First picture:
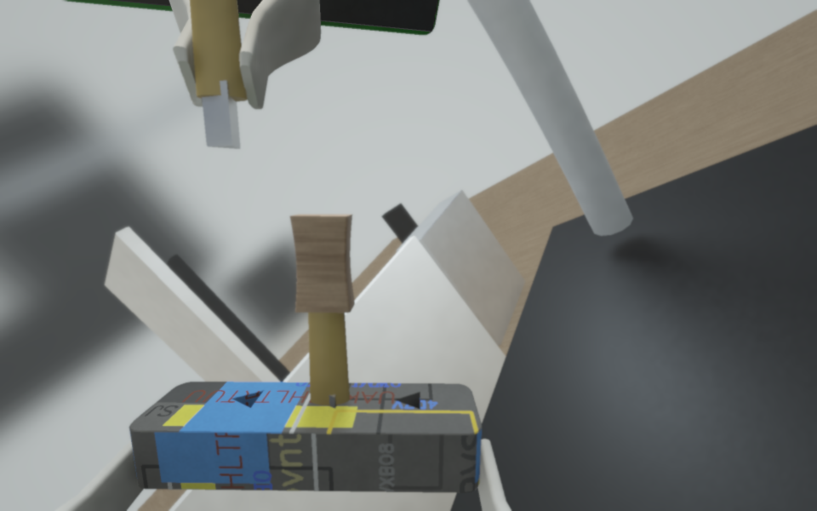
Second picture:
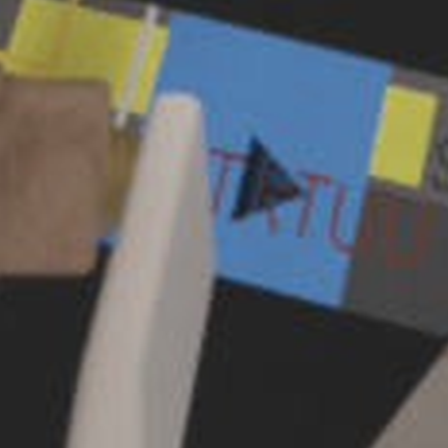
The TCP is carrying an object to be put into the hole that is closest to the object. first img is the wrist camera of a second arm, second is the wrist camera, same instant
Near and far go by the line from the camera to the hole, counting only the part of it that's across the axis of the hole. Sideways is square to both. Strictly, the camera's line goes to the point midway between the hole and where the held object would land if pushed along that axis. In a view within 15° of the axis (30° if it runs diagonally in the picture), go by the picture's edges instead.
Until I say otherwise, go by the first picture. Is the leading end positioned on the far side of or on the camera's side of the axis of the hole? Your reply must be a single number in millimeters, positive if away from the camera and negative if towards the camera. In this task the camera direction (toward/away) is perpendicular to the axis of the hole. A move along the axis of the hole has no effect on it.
-0.1
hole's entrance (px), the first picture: [248, 398]
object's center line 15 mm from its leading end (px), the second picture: [71, 177]
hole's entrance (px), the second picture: [262, 182]
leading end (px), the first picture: [226, 147]
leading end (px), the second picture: [126, 178]
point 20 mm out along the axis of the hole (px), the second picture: [233, 182]
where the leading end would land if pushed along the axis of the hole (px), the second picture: [263, 182]
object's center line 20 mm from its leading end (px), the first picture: [218, 57]
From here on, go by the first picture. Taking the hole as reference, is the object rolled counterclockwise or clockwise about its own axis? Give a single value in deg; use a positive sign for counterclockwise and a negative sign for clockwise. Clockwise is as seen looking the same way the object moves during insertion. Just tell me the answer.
12.6
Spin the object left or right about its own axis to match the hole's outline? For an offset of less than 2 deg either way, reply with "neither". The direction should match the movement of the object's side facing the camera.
left
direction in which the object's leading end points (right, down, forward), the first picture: [0.00, 0.98, 0.18]
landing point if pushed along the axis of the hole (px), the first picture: [248, 398]
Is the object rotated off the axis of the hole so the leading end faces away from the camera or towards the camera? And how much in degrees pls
0.0 deg
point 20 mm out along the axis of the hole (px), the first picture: [242, 329]
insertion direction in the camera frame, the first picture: [0.00, 0.98, 0.18]
